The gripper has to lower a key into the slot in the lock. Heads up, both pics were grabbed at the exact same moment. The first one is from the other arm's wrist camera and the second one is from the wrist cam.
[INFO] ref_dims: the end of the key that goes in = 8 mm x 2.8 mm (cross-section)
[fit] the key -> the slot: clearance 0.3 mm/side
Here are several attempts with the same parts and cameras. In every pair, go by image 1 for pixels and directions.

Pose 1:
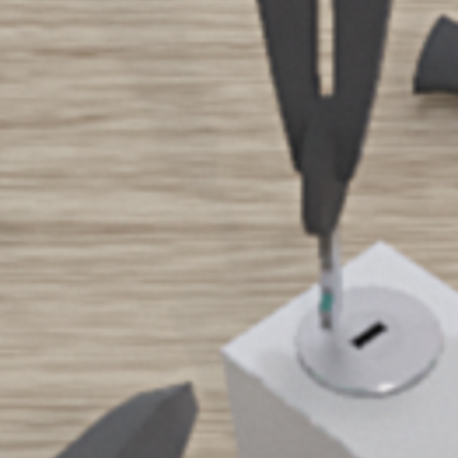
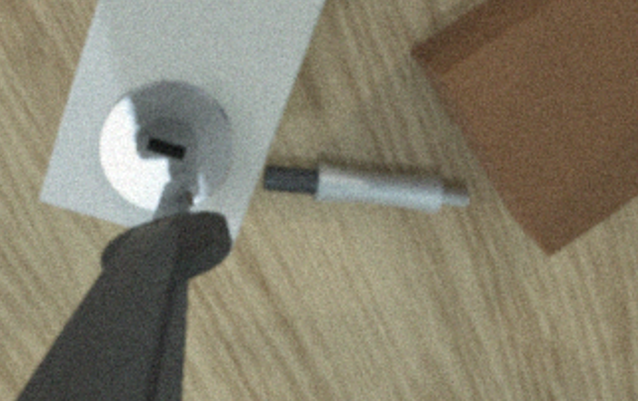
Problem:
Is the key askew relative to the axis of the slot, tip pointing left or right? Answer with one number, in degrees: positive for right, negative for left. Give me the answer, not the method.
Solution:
-3
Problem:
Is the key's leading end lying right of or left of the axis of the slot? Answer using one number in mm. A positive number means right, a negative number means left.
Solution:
-8
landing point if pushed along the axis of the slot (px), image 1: x=331, y=337
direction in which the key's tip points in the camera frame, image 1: [-0.01, 0.67, 0.75]

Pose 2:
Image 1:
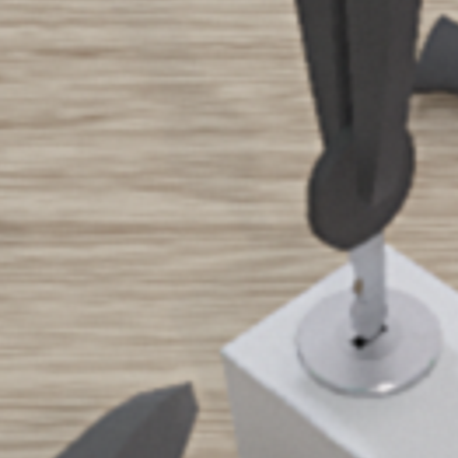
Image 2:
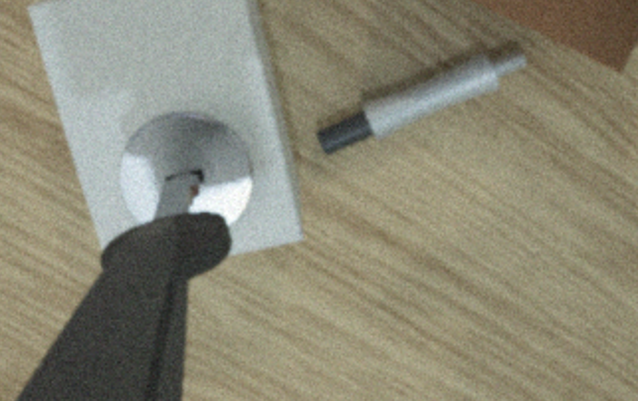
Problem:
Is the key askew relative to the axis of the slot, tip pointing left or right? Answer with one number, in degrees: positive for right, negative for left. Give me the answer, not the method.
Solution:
0
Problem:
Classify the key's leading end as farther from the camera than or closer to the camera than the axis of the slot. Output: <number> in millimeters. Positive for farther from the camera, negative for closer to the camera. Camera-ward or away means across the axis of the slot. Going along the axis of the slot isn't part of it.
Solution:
0
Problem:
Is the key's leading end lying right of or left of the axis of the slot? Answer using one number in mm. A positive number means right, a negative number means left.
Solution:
0
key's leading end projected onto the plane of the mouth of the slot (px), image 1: x=368, y=335
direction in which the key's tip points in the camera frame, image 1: [0.04, 0.59, 0.81]

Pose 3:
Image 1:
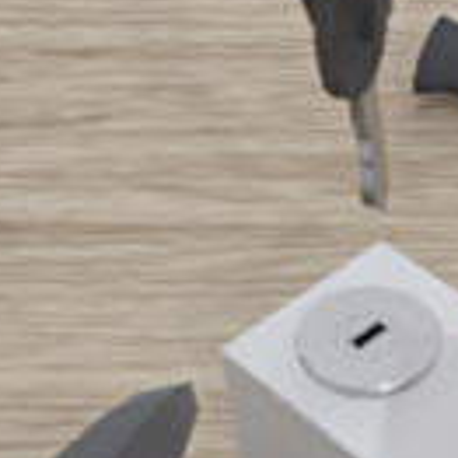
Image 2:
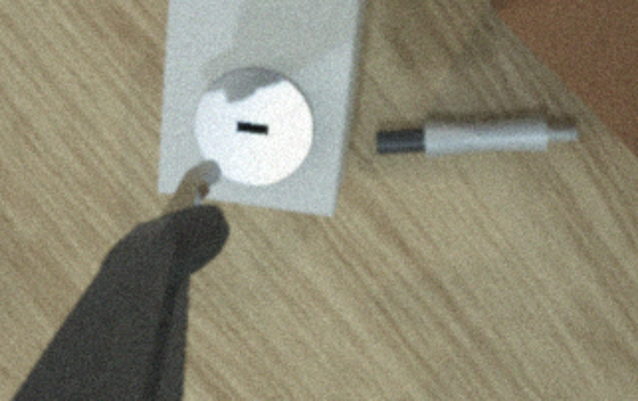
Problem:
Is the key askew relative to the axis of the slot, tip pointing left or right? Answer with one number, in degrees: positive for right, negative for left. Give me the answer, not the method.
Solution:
4
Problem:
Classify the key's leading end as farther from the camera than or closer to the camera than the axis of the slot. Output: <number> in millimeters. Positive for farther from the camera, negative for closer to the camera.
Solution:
4
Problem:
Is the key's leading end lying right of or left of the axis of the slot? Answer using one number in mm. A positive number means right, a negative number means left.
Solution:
3
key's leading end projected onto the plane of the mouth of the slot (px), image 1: x=380, y=320
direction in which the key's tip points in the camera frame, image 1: [0.11, 0.64, 0.76]

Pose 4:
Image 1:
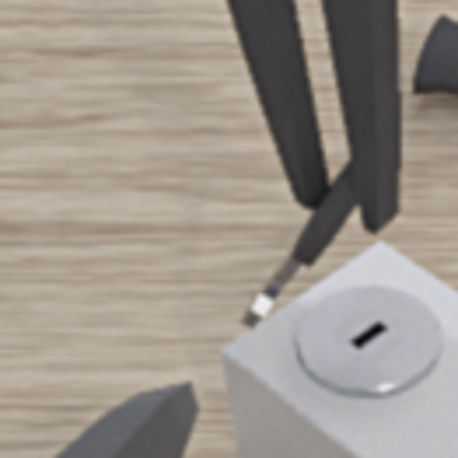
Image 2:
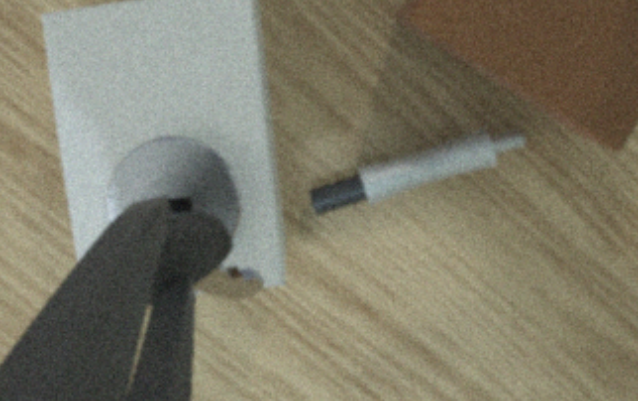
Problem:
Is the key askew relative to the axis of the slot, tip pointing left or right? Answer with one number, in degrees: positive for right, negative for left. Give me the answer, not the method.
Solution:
-32
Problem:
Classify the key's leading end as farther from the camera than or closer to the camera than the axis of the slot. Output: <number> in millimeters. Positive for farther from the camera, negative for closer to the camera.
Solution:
6
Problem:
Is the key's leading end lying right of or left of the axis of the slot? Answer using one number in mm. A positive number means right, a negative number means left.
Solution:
-24
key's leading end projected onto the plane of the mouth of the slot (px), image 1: x=246, y=326
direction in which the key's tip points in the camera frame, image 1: [-0.50, 0.46, 0.73]

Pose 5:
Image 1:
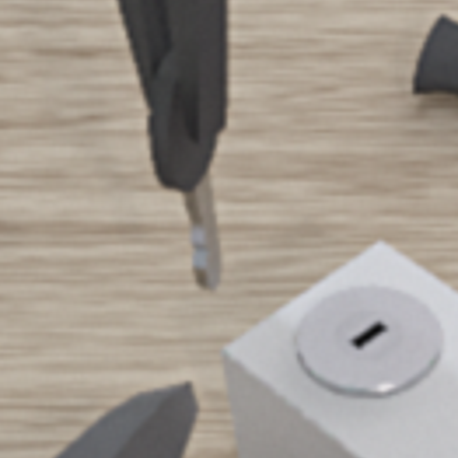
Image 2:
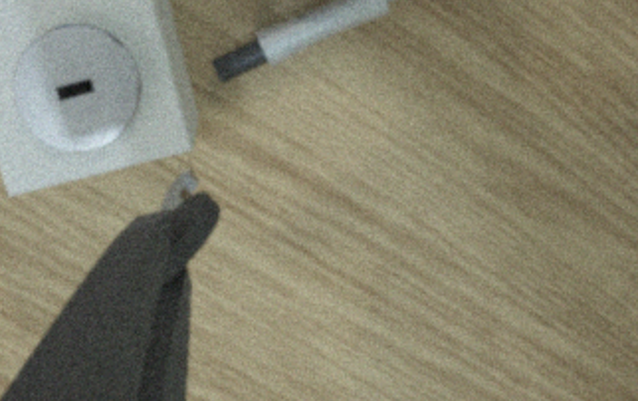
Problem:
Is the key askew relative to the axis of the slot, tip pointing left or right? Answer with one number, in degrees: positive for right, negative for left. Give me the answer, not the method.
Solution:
-1
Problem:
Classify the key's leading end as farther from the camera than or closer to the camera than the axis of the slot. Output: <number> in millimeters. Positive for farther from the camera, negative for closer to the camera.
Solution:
6
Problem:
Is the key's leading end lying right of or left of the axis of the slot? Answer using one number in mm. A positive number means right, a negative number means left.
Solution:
-30
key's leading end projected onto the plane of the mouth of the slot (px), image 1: x=217, y=328
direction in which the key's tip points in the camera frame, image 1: [0.03, 0.64, 0.77]

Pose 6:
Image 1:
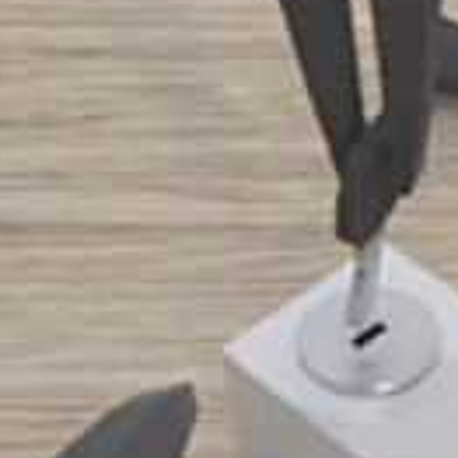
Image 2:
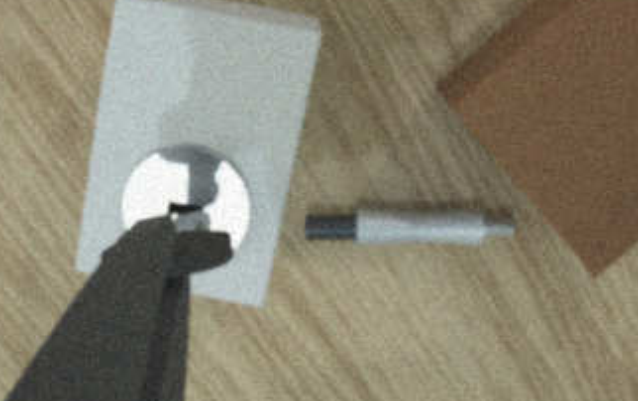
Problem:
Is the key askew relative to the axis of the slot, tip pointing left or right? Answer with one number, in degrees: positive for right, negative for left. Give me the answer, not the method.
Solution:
-7
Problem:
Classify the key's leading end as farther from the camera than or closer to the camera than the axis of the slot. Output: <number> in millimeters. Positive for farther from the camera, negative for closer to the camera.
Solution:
-3
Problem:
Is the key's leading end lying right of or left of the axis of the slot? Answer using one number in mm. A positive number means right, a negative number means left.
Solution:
-2
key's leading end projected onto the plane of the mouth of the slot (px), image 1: x=358, y=345
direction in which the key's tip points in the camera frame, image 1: [-0.09, 0.56, 0.83]
